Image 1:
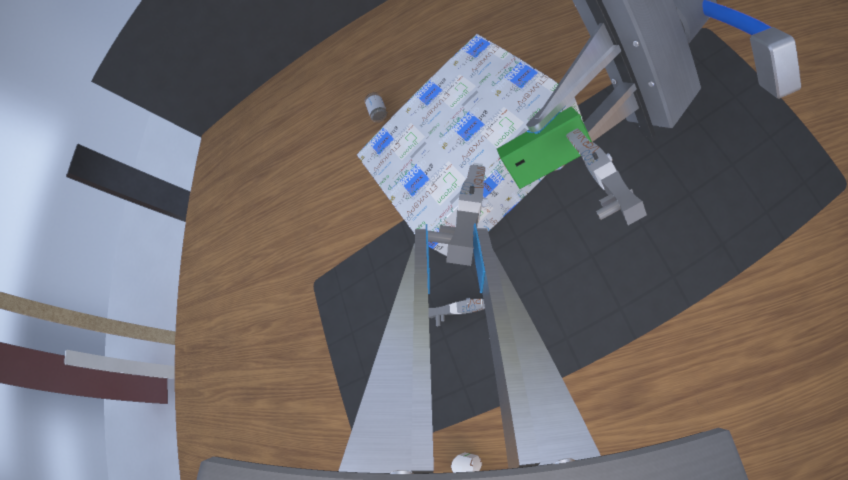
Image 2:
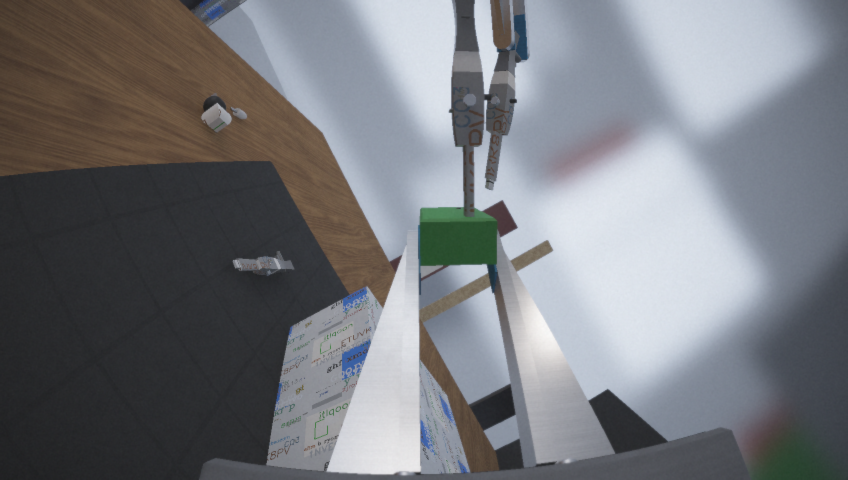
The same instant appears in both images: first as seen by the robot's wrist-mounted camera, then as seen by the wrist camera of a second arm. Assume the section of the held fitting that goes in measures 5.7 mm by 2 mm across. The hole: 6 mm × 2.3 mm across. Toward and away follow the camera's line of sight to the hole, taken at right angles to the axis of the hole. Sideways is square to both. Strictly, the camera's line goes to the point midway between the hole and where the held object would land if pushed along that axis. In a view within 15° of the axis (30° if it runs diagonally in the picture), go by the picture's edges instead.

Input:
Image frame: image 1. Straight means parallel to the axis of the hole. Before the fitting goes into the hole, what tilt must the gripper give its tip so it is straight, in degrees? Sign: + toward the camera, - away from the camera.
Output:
+8.8°
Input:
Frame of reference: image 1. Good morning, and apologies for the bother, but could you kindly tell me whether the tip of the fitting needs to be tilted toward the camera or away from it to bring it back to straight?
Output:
Toward
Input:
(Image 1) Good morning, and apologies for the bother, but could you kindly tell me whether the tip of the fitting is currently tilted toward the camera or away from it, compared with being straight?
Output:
Away
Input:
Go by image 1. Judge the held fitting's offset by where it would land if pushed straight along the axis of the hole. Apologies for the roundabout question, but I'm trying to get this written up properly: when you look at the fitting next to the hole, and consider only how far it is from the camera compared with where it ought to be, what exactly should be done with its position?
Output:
Move it farther from the camera
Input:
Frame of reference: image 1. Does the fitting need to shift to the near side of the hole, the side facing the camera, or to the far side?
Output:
far
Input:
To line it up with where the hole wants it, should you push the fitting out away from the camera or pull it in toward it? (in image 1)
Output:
Push out
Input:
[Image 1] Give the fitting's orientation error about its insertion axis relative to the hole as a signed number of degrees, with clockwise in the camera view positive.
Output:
36.4°
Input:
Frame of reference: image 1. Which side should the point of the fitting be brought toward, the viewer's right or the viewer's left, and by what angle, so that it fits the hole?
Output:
The viewer's left, 9.5°
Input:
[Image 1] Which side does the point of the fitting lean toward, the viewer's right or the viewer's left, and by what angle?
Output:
The viewer's right, 9.5°
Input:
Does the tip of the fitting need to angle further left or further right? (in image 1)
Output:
Further left
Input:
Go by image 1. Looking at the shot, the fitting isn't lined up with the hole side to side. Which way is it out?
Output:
Left
